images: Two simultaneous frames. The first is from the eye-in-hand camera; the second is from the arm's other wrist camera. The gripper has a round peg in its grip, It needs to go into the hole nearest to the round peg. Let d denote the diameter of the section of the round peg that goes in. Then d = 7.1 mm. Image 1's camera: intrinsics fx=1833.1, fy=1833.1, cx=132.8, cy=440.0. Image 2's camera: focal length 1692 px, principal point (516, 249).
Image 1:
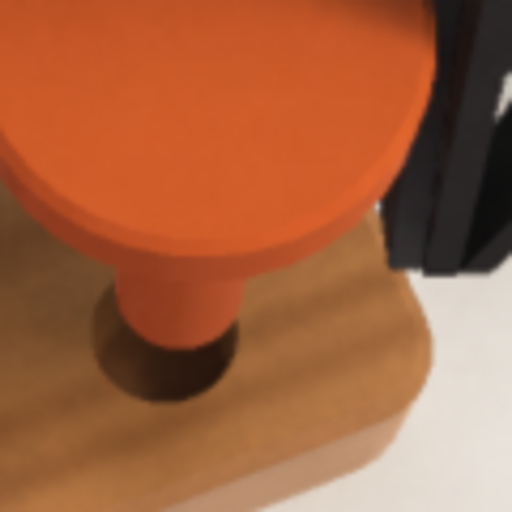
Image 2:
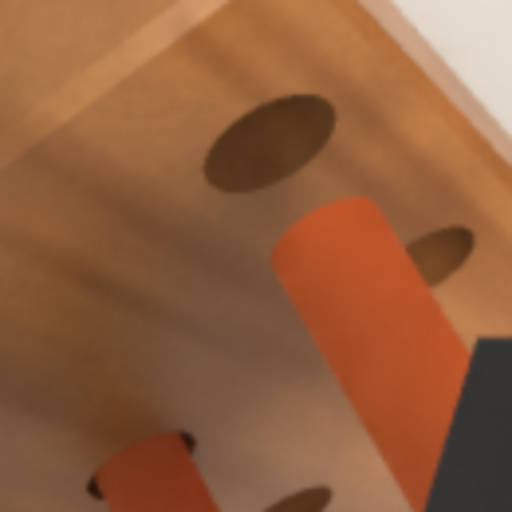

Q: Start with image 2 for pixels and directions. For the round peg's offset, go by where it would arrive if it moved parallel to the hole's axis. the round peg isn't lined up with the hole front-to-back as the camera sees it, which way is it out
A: forward, toward the camera
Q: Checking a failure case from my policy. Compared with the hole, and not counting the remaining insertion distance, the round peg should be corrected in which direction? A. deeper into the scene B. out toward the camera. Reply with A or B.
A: A
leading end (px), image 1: (179, 287)
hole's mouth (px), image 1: (164, 332)
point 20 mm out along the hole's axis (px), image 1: (171, 209)
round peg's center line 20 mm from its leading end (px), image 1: (190, 143)
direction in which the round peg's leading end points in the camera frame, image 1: [0.00, 0.24, 0.97]
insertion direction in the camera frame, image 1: [0.00, 0.24, 0.97]
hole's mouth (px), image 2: (270, 144)
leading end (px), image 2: (325, 237)
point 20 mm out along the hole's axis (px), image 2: (430, 411)
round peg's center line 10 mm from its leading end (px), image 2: (407, 374)
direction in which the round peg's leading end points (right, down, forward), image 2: [-0.50, -0.77, 0.40]
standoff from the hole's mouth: 8 mm
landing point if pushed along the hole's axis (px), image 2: (266, 139)
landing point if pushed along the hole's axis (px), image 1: (176, 329)
